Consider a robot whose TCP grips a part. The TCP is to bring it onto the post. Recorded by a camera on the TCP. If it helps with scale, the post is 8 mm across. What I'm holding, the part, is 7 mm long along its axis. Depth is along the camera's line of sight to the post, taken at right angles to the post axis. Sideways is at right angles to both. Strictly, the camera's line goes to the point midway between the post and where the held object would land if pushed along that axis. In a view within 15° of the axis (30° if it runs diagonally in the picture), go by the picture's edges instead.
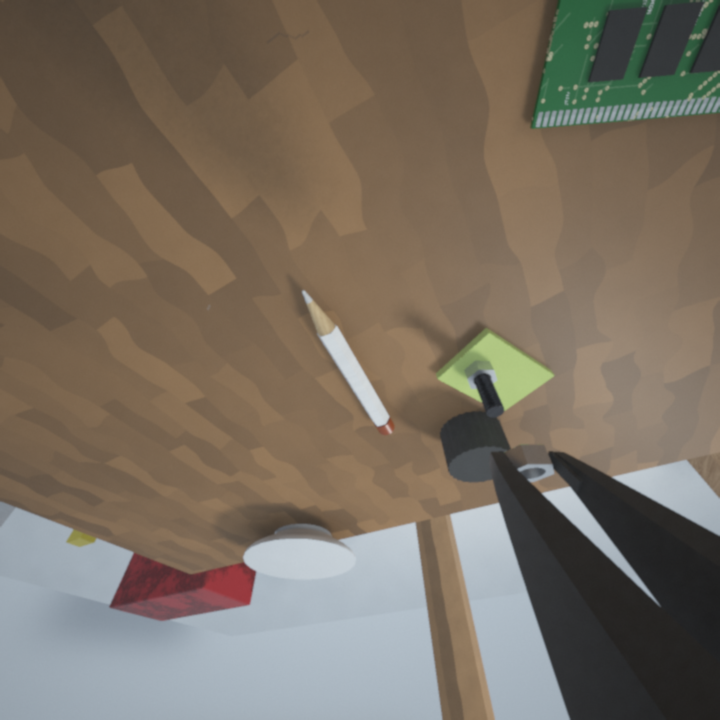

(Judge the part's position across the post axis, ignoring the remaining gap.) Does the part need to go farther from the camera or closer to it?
Farther from the camera, by 19.6 mm.

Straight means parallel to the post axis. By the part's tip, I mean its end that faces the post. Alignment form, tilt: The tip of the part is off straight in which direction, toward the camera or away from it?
The tip is off straight by 6° toward the camera.

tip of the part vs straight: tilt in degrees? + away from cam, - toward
-6°

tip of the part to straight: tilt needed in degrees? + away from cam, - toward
+6°

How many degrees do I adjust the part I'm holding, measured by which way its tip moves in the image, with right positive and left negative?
-4°

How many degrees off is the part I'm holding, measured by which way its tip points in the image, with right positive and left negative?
4°

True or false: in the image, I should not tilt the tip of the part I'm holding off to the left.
False
